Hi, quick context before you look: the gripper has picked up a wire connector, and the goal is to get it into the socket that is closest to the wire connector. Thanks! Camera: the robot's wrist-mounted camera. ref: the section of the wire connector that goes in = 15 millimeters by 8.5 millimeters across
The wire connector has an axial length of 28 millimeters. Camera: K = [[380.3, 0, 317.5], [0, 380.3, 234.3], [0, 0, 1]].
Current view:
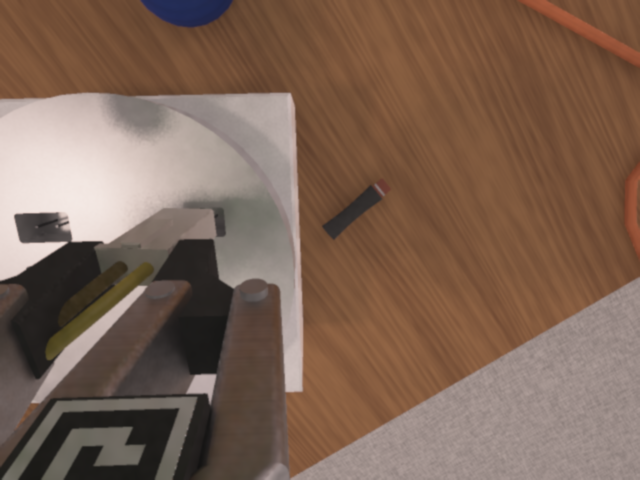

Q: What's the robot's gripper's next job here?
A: Swing the wire connector's tail end 9° right and 8° toward the top of the picture, pivoting on its leading end. Move the wire connector 0.6 mm right and 1.6 mm toward the bottom of the picture. Then slide it straight in.
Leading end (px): [189, 222]
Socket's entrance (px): [198, 223]
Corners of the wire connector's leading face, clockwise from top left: [162, 207], [213, 208], [217, 237], [167, 235]
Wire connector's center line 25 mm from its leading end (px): [141, 261]
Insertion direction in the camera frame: [-0.03, -0.25, 0.97]
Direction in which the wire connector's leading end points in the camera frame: [0.12, -0.38, 0.92]
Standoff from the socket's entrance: 6.5 mm
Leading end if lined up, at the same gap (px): [192, 228]
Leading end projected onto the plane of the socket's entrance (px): [196, 217]
